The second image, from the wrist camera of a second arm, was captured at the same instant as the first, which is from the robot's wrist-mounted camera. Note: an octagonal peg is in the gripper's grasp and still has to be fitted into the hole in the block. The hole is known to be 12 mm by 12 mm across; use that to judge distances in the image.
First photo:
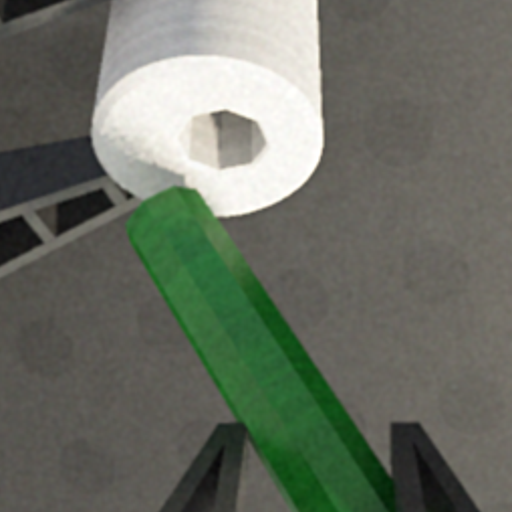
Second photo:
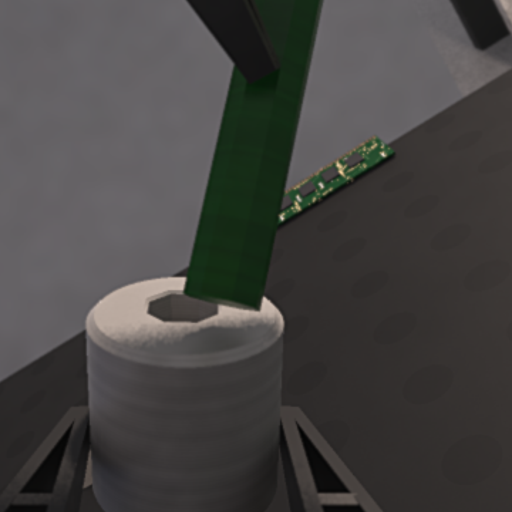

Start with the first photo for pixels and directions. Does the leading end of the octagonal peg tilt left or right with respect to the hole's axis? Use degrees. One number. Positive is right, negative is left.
-30
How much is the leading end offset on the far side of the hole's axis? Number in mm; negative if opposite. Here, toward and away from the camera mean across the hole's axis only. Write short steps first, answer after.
The first photo: leading end at (163, 216), hole at (222, 143)
The second photo: leading end at (221, 302), hole at (183, 305)
Let g be the gap along the axis, d the offset away from the first photo's camera, and s the offset to the right in the first photo
s ≈ -7.6 mm
In the first photo it looks 10.9 mm out along the axis: 0.73 g + 0.69 d + 0.02 s = 10.9
In the second photo it looks 0.4 mm out along the axis: 0.91 g - 0.18 d + 0.37 s = 0.4
Solving: g = 5.5 mm, d = 10.2 mm
=> 10.2
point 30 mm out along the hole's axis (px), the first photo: (214, 319)
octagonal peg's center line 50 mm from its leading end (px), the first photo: (349, 507)
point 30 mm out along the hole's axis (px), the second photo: (182, 132)
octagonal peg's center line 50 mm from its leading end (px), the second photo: (284, 8)
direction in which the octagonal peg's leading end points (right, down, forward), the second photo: [-0.22, 0.96, -0.19]
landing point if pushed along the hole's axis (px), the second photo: (221, 335)
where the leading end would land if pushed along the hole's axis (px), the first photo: (166, 187)
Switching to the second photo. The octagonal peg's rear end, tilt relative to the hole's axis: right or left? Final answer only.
right
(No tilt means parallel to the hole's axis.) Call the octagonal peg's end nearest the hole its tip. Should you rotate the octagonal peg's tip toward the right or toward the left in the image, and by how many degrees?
Toward the right, 12°
